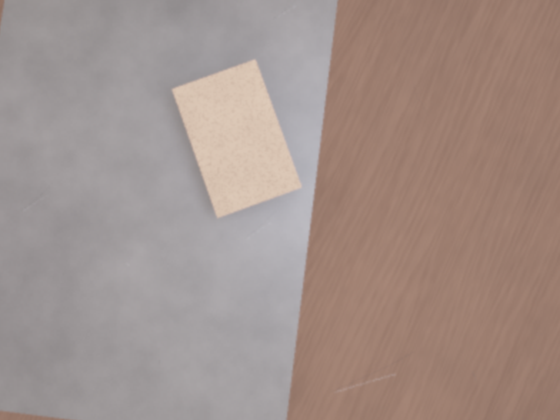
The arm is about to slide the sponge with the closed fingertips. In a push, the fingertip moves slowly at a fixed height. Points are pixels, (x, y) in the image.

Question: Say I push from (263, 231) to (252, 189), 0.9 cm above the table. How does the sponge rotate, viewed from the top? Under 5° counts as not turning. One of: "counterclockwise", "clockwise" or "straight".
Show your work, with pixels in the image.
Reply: In the image, it goes mostly up.
The center of mass is at (238, 139).
The push's line passes through the center of mass.
Pushing up, through the center of mass, slides it with almost no turn.
Answer: straight
